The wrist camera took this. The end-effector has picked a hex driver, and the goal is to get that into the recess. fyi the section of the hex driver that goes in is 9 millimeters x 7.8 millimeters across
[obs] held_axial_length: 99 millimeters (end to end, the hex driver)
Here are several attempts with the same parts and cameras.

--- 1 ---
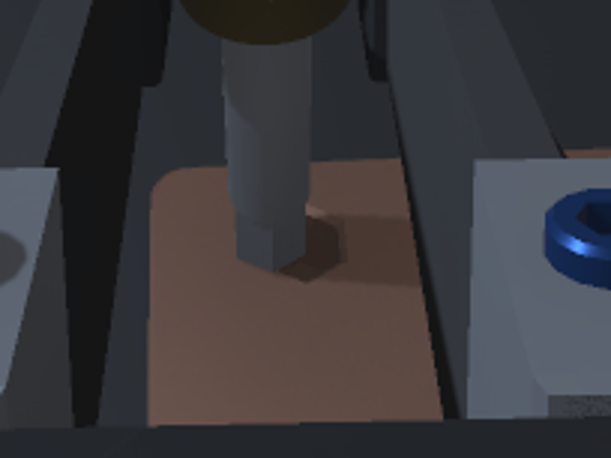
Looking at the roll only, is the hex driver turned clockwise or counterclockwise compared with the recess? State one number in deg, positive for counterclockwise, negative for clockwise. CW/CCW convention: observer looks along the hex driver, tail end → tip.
1
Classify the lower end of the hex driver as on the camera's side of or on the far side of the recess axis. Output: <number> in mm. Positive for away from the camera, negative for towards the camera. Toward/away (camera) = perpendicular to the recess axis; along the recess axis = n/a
0
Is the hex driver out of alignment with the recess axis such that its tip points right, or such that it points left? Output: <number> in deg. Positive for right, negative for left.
0

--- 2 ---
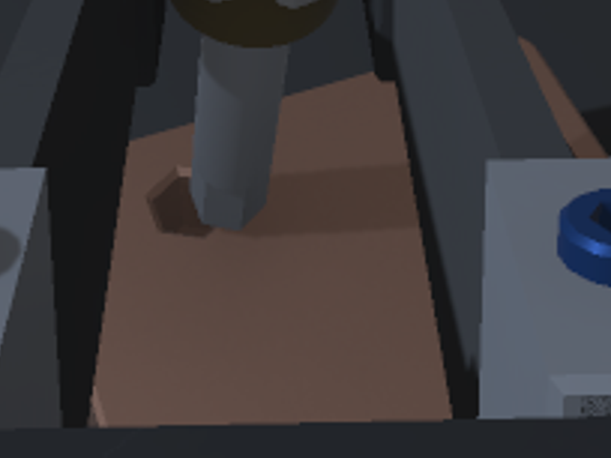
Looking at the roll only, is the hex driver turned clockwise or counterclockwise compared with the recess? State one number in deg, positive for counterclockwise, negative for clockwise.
0
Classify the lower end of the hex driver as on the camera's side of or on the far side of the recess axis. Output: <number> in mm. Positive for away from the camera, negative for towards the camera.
-2
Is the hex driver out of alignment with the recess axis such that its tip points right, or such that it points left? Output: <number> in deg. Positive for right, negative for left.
-4

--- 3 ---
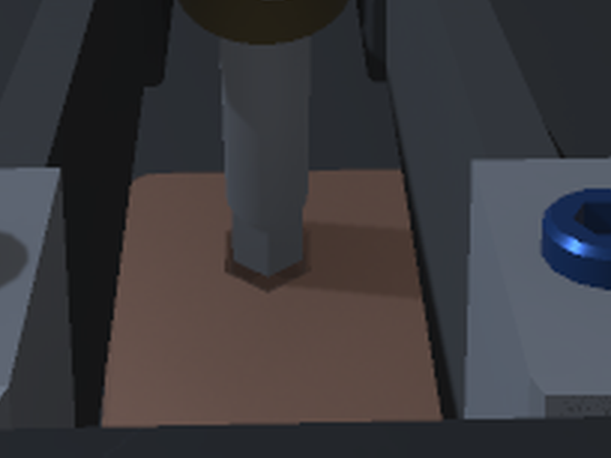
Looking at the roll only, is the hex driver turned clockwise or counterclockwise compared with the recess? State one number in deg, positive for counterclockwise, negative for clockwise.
0
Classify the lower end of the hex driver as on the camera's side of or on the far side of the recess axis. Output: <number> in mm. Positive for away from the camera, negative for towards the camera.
0
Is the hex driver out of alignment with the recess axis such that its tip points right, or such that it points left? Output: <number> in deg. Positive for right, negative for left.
0

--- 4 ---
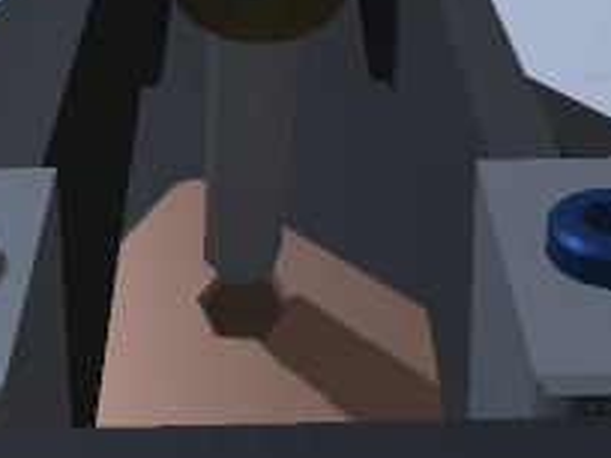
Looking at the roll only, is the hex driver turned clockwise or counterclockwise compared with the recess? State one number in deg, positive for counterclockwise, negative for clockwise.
18
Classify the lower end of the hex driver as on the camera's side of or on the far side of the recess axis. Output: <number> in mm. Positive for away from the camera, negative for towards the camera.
1
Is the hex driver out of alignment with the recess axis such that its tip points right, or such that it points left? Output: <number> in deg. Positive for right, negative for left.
-3

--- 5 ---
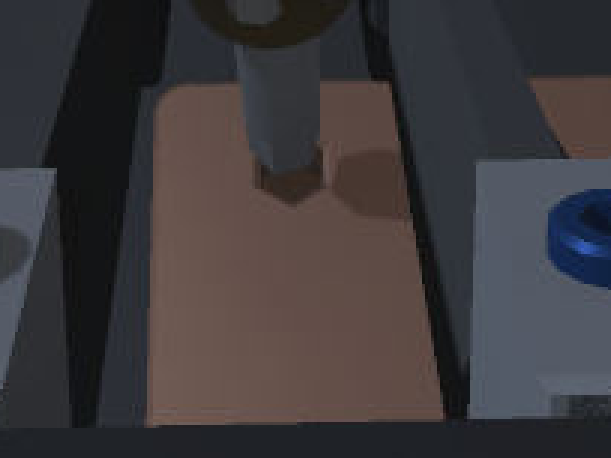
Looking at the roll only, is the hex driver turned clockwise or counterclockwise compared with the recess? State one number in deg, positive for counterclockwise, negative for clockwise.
-17
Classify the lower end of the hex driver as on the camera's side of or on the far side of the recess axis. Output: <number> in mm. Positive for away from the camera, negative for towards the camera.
-1
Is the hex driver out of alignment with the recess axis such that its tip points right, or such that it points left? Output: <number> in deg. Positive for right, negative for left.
2
